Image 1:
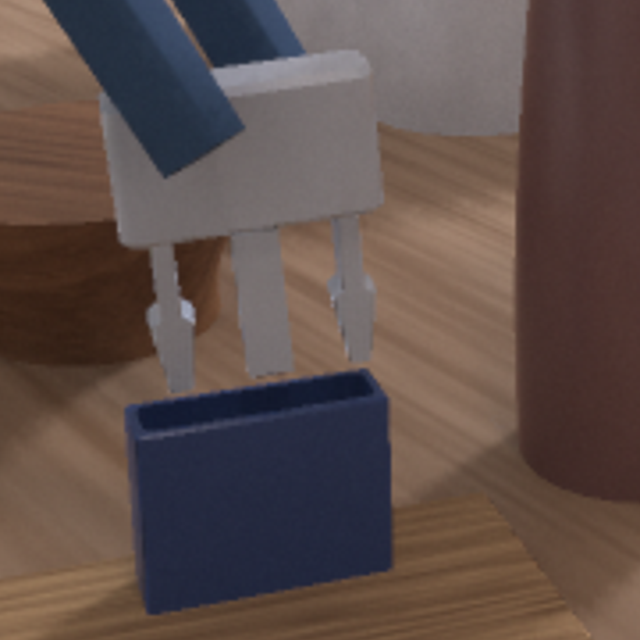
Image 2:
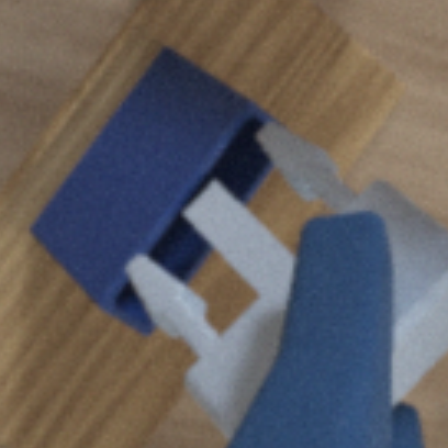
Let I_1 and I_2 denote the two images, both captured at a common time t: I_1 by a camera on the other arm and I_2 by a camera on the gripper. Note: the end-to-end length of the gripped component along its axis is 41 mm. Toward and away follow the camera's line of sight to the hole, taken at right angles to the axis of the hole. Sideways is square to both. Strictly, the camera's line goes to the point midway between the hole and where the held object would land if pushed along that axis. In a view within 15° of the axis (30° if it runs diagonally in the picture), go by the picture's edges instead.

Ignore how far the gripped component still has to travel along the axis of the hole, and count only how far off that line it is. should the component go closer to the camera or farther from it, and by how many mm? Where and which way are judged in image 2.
farther from the camera, 3 mm
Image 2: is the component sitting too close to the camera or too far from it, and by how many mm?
too close to the camera, 3 mm
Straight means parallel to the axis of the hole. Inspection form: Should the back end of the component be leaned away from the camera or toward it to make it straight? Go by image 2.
The back end should be leaned 4° toward the camera.
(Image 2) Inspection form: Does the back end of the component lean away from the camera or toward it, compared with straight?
The back end leans 4° away from the camera.
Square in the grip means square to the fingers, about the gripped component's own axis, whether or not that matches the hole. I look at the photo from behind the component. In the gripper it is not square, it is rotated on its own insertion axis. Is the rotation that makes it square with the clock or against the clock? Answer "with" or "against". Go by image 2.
with
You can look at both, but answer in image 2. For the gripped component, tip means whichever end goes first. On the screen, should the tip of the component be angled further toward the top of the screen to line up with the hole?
No
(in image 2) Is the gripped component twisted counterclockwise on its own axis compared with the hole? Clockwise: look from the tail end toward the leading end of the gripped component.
no
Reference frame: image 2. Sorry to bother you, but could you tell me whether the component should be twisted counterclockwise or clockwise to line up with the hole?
Counterclockwise
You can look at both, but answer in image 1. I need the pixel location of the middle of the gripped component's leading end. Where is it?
[269, 365]
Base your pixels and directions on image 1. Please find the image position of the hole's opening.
[256, 401]
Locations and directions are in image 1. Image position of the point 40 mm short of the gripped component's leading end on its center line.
[235, 82]
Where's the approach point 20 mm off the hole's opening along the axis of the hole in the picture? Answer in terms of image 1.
[248, 257]
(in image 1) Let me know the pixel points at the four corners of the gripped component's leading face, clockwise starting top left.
[167, 371], [364, 338], [372, 360], [170, 394]
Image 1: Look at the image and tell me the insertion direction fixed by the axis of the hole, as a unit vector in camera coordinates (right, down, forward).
[0.03, 0.96, 0.28]
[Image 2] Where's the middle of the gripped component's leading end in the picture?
[210, 207]
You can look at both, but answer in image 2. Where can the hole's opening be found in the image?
[199, 221]
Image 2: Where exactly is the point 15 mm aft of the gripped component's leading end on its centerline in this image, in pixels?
[267, 265]
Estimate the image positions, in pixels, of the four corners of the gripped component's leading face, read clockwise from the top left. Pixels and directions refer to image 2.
[270, 119], [294, 145], [151, 292], [124, 269]
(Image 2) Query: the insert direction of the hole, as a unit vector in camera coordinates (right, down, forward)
[-0.57, -0.27, 0.78]
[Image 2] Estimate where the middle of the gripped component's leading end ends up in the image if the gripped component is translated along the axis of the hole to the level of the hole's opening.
[197, 196]
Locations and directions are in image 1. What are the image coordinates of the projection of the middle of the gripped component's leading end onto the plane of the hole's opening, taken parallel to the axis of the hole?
[270, 389]
